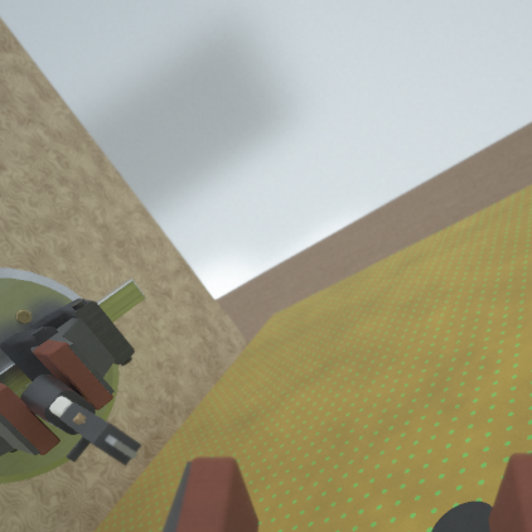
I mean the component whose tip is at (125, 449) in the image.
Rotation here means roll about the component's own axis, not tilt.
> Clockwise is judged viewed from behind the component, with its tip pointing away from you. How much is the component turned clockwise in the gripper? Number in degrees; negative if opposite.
+12

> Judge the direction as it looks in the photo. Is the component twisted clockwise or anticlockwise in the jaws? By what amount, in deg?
12° anticlockwise

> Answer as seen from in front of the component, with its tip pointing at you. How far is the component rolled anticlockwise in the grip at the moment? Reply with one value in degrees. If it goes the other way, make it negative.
+12

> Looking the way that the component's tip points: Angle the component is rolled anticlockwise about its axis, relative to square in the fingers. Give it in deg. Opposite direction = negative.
-12
